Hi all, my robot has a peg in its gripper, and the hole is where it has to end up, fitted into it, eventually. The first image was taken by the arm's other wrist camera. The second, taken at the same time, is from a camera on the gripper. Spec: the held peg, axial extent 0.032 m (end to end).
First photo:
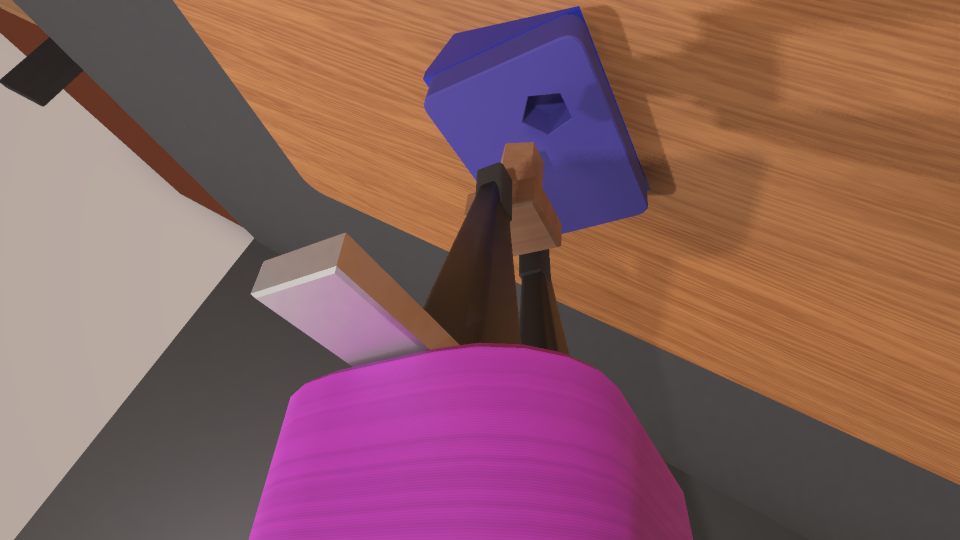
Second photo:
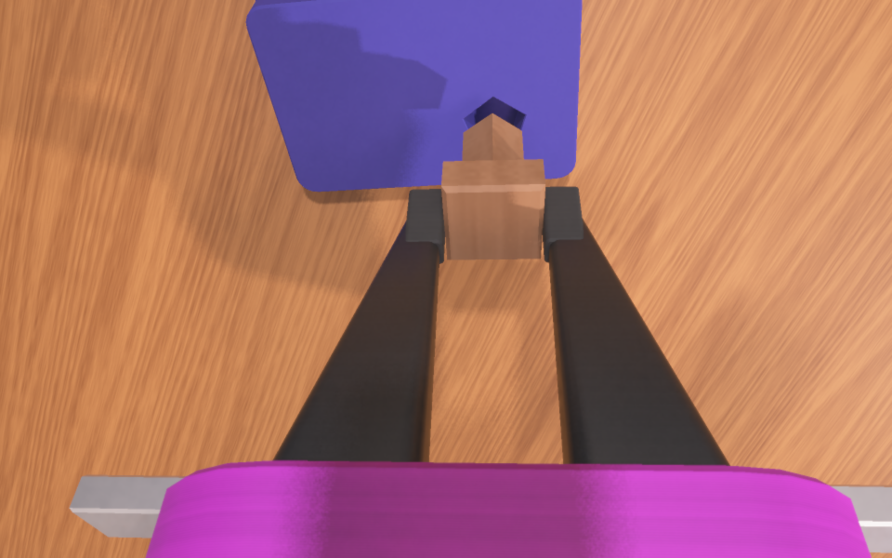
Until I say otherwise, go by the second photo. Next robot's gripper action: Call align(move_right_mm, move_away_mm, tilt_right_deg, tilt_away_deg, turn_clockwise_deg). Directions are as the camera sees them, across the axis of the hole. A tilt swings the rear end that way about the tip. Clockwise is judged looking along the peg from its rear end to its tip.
align(0.6, 7.8, 0, -1, -3)
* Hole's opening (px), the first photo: (546, 113)
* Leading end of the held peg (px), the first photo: (521, 157)
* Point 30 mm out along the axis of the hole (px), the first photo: (541, 175)
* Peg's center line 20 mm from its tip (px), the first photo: (516, 202)
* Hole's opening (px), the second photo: (494, 126)
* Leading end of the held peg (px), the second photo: (492, 139)
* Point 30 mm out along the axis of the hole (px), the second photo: (495, 194)
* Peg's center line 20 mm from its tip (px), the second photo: (493, 190)
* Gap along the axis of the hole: 18.4 mm
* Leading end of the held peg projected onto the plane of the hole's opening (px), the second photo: (492, 100)
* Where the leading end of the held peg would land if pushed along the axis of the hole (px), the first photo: (525, 121)
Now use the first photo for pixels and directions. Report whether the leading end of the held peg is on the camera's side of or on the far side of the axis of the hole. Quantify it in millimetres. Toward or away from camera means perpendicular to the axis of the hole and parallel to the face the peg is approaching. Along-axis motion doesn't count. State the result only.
3.9 mm to the far side
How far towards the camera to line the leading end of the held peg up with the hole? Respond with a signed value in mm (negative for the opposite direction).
3.9
